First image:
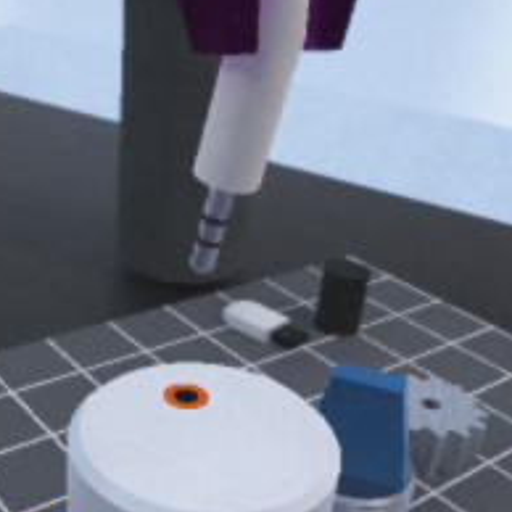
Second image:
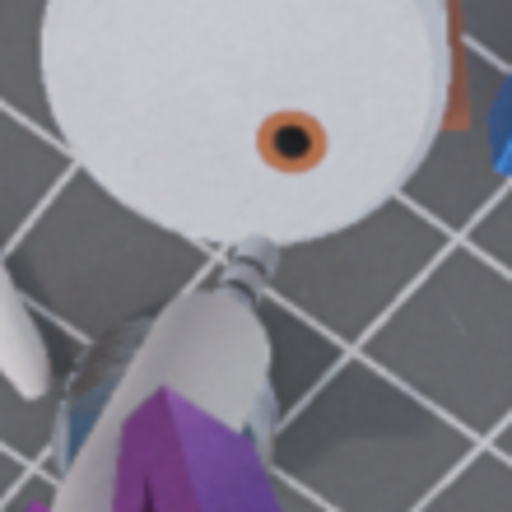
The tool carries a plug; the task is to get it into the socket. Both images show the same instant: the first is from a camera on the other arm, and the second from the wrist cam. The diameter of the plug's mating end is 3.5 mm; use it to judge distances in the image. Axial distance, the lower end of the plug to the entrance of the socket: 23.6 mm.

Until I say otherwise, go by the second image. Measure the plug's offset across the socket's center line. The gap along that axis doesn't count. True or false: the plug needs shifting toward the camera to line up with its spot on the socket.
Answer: False
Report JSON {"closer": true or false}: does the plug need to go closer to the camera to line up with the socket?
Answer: {"closer": false}
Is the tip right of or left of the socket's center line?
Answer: left
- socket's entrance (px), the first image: [186, 396]
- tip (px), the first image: [200, 268]
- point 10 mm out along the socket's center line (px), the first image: [191, 341]
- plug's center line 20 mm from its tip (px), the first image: [238, 136]
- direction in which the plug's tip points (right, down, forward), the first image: [-0.22, 0.82, 0.52]
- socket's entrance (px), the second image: [291, 141]
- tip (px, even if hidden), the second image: [260, 249]
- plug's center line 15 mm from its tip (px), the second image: [208, 352]
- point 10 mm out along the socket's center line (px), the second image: [283, 193]
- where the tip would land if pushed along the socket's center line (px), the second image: [282, 118]
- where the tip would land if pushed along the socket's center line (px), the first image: [187, 406]
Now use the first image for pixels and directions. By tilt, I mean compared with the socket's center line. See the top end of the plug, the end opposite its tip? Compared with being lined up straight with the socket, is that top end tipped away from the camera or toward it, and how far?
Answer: Toward the camera, 4 degrees.
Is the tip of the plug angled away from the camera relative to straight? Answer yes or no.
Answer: yes
